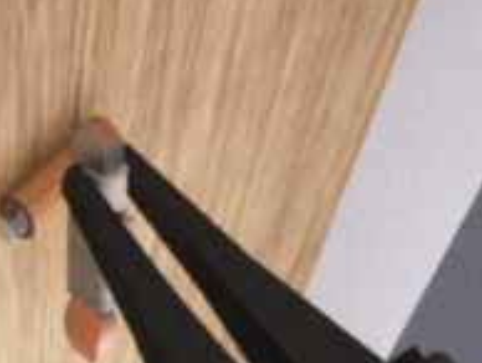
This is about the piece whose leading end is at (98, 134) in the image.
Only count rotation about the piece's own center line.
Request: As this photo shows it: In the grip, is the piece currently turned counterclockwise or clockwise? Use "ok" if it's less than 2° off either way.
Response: counterclockwise
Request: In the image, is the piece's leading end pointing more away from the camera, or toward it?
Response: toward
